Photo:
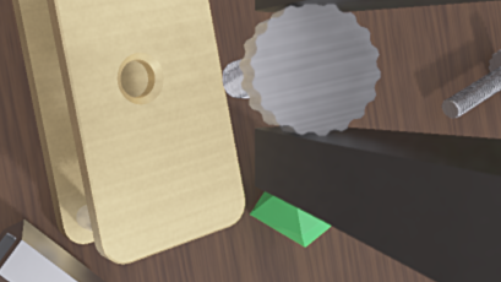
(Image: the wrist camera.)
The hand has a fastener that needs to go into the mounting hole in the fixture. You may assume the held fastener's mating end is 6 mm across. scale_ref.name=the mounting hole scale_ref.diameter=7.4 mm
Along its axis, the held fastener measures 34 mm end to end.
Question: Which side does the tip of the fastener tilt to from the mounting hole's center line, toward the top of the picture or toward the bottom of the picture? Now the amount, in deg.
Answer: Down, 2 degrees
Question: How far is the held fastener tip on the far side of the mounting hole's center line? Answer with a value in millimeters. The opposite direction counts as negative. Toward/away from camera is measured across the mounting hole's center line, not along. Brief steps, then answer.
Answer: Tip at (240, 79), mounting hole at (140, 78)
Gap along the axis ≈ 27.4 mm
Pushed straight in, it lands at (158, 83)
Its miss has a component of 16.9 px to the far side
Scale that way ≈ 4.68 px/mm
Offset = 16.9 / 4.68 = 3.6 mm
Answer: 3.6
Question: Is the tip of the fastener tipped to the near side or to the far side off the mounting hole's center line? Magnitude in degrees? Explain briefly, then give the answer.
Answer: Tip at (240, 79)
30 mm back along its center line: (302, 70)
If it were straight, that would be at (385, 73)
The difference has a component of 70.2 px to the near side
At about 6.52 px/mm, that's 70.2 / 6.52 = 10.8 mm
Its rear end leans asin(10.8 / 30) = 21° that way, so its tip points to the far side
Answer: Far side, 21 degrees
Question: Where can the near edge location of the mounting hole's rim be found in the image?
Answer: (123, 79)
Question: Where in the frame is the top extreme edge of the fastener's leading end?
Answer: (238, 61)
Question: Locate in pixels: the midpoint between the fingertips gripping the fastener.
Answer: (283, 69)
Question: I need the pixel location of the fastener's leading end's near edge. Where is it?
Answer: (221, 80)
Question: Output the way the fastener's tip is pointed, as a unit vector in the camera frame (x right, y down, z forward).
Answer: [-0.13, 0.05, 0.99]
